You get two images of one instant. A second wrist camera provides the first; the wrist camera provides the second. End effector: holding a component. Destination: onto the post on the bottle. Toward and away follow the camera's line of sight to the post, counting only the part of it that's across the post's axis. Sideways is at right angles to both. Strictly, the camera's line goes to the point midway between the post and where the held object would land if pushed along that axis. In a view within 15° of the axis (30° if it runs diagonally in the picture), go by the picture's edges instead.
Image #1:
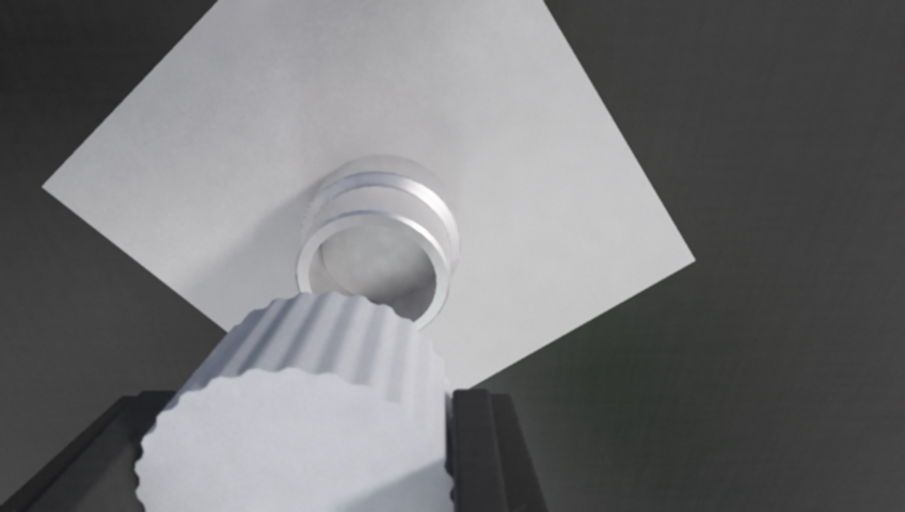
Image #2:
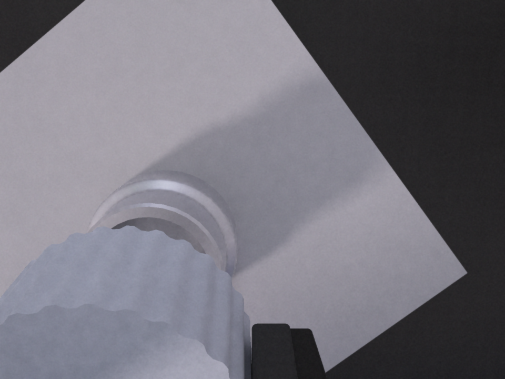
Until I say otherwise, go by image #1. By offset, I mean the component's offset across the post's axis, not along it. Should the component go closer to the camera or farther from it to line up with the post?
Closer
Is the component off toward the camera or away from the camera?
away from the camera
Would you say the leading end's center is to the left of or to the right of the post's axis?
left
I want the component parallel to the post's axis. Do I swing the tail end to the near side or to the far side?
far side
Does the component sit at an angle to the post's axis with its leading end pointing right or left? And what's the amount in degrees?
right, 2°
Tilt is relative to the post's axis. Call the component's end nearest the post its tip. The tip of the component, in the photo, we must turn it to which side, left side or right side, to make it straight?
left
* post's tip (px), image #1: [373, 282]
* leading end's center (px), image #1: [332, 398]
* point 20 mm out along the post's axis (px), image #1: [363, 323]
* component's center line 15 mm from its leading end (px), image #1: [316, 447]
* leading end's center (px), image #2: [130, 334]
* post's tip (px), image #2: [149, 276]
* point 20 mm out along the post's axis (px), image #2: [135, 304]
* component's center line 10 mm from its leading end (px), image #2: [120, 366]
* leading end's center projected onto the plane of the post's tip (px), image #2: [161, 265]
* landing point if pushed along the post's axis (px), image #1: [361, 292]
